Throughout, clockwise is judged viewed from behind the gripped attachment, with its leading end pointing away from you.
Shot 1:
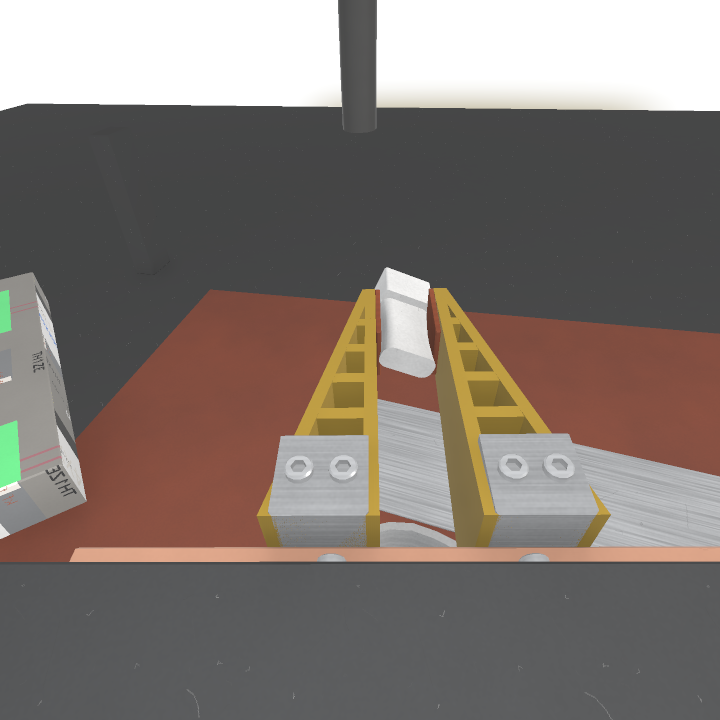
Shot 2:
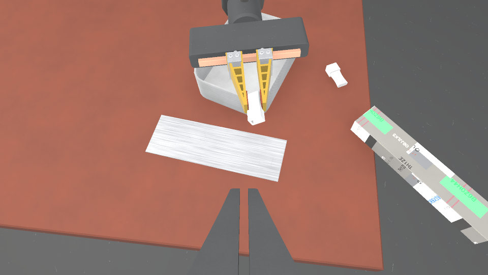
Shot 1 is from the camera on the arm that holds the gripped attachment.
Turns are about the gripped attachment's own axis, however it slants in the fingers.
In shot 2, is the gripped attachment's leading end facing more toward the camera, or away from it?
toward
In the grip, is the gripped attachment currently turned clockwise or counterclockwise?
clockwise
